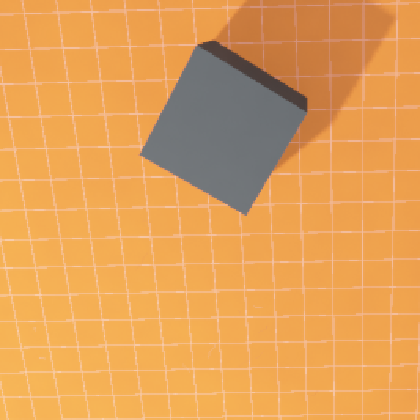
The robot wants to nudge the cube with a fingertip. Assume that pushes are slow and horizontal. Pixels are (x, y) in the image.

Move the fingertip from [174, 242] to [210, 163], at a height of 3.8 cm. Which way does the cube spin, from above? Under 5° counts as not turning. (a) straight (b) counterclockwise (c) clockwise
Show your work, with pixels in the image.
In the image, it goes mostly up.
The center of mass is at [229, 124]. Projected to the push's height, it's at [226, 128].
The push's line passes through the center of mass.
Pushing up, through the center of mass, slides it with almost no turn.
Answer: a
